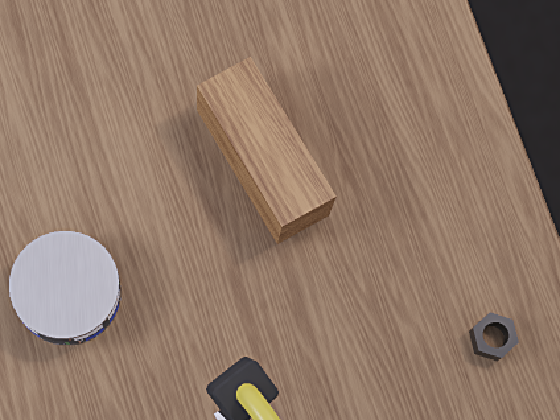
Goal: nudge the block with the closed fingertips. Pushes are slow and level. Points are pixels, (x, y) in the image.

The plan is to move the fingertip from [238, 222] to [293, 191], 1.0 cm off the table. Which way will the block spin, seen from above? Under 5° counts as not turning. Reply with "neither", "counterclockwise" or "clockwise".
counterclockwise
